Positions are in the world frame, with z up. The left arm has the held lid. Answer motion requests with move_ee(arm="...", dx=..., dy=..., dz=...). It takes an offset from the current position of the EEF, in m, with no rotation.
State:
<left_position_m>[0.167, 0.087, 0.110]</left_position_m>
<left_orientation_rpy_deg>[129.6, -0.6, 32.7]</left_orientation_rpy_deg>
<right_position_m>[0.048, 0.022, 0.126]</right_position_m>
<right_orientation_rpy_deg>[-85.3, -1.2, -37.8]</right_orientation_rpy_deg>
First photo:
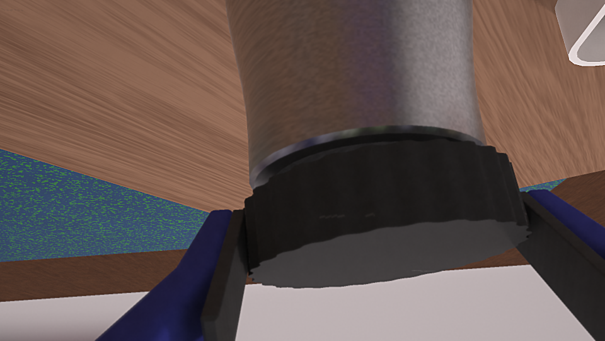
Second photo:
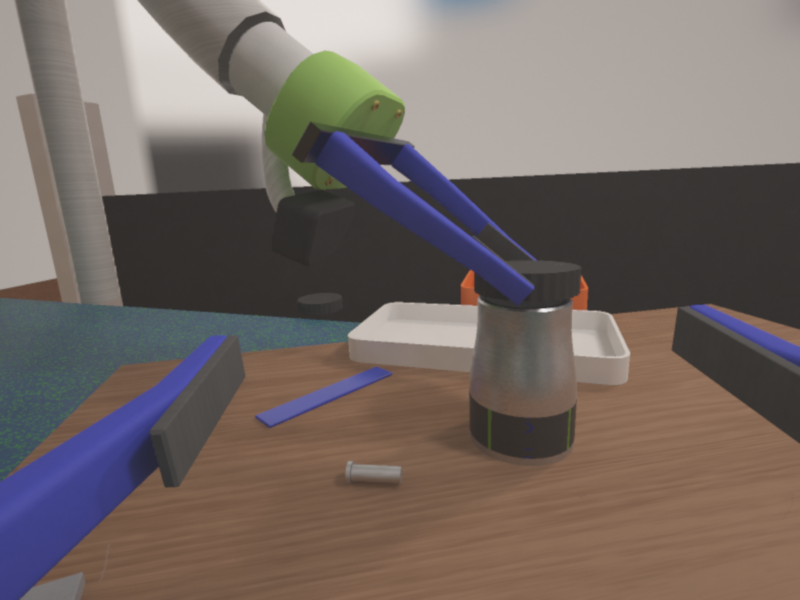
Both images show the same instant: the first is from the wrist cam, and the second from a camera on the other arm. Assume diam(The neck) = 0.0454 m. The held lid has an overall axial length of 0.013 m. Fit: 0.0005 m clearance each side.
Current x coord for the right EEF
0.048
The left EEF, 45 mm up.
move_ee(arm="left", dx=0.000, dy=0.000, dz=0.045)
